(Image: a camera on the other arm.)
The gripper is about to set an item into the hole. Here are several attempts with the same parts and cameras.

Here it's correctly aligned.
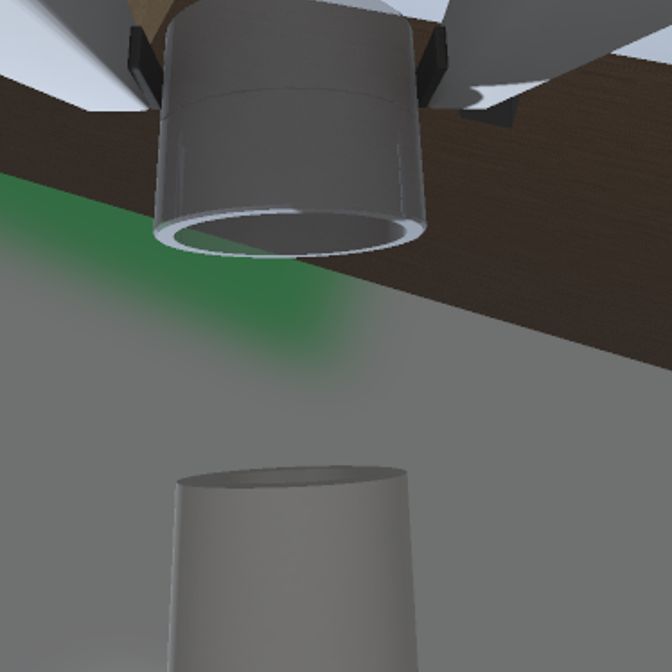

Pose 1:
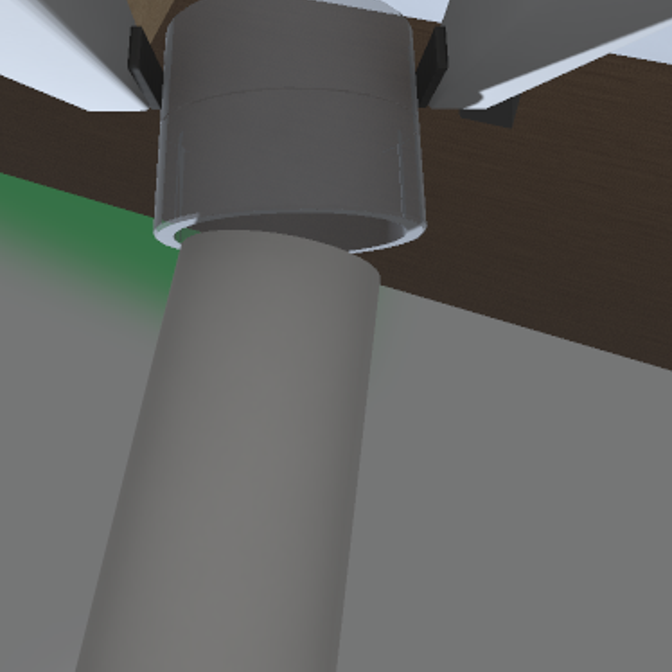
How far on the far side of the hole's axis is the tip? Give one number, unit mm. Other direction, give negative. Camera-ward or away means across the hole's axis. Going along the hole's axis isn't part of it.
3
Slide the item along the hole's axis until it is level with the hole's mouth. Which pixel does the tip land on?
(280, 241)

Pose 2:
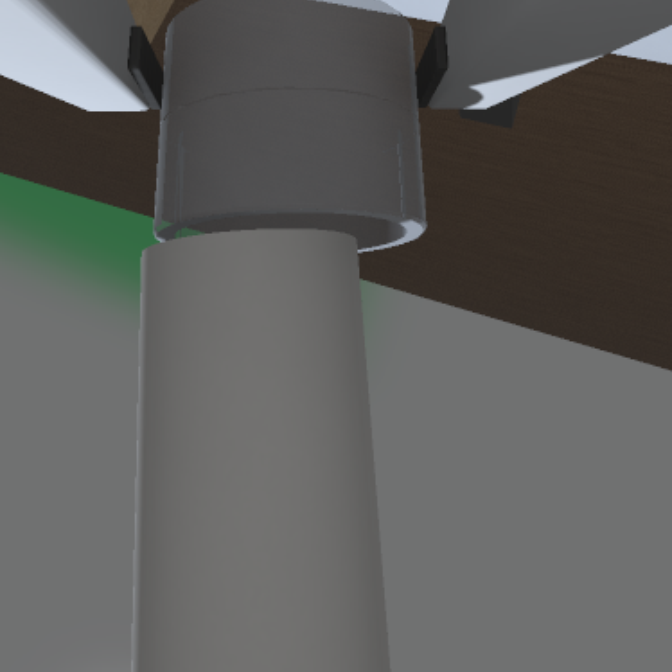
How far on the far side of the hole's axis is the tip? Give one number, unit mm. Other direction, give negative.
-3
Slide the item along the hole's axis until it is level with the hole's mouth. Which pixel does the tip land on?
(251, 233)

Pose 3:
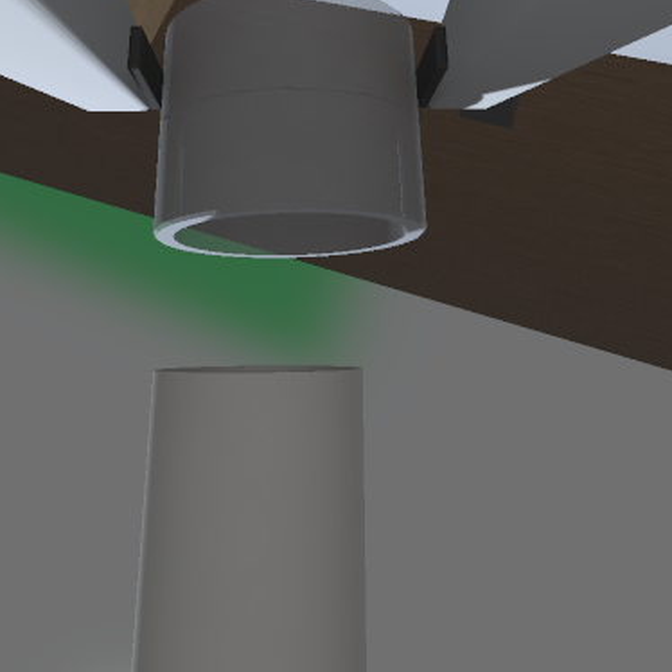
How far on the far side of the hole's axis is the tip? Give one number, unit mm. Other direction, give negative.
6
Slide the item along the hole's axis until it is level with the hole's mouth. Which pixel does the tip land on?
(260, 245)

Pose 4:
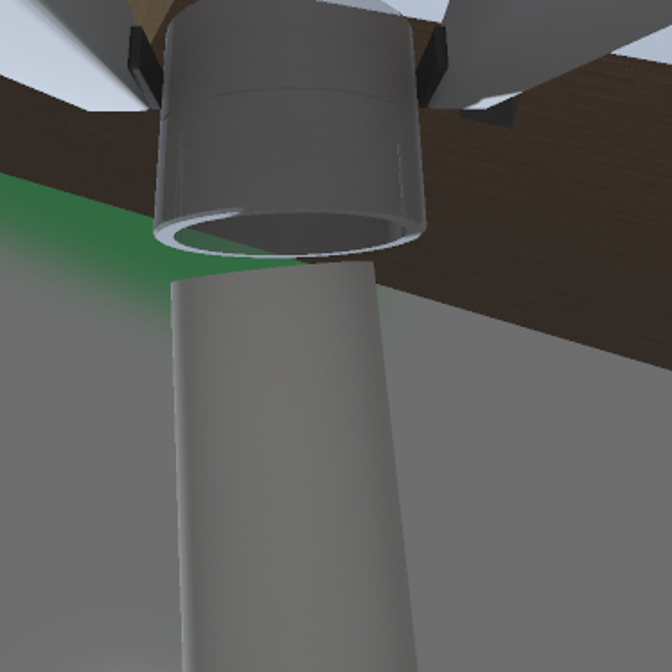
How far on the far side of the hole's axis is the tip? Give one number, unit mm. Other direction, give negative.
4
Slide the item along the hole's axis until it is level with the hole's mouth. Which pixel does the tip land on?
(273, 242)

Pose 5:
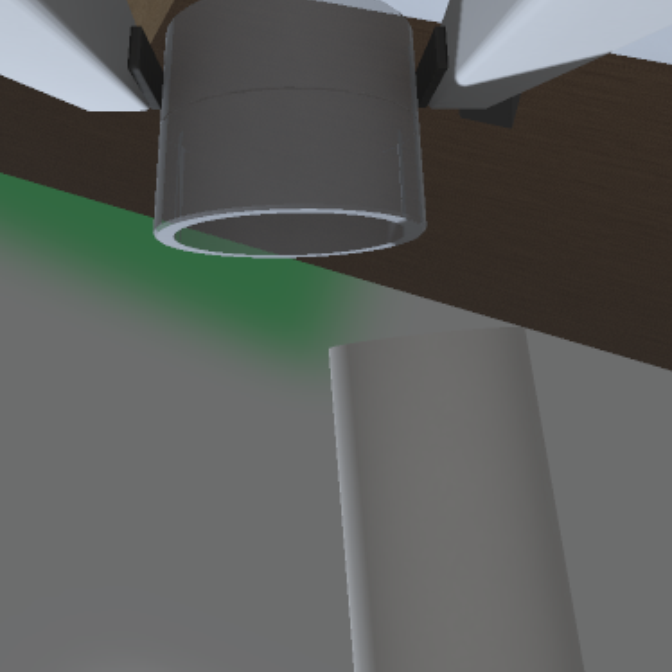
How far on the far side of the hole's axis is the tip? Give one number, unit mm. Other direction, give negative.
10
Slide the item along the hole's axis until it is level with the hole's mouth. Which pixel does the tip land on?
(419, 245)

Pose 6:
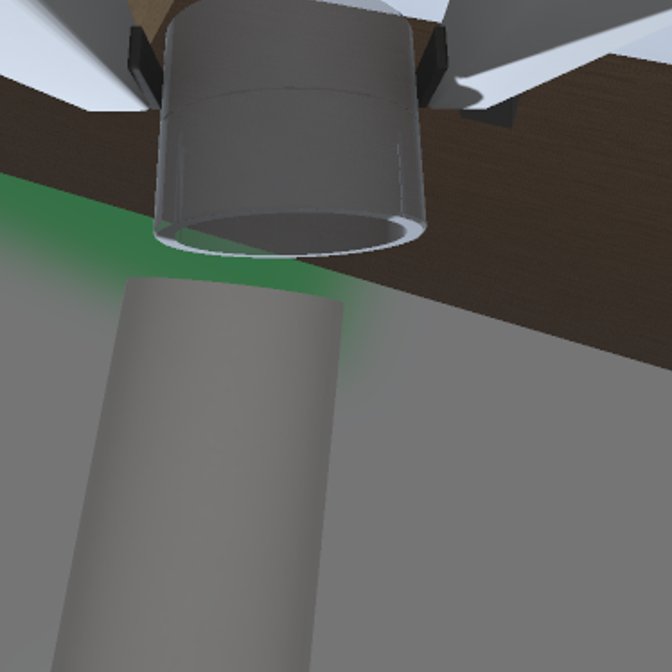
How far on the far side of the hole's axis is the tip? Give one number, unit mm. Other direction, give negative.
-2
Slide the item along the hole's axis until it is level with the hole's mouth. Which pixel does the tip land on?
(237, 234)

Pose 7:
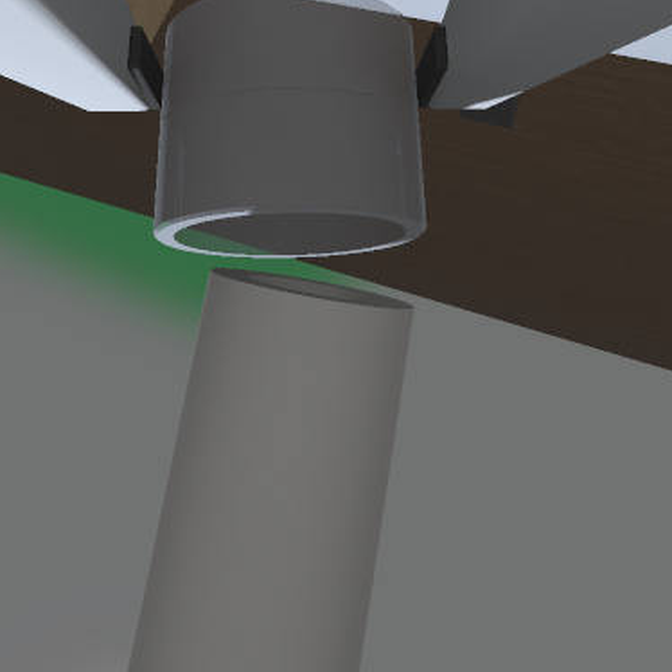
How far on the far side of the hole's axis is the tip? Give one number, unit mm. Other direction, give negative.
2
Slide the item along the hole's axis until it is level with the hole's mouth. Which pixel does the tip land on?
(311, 238)
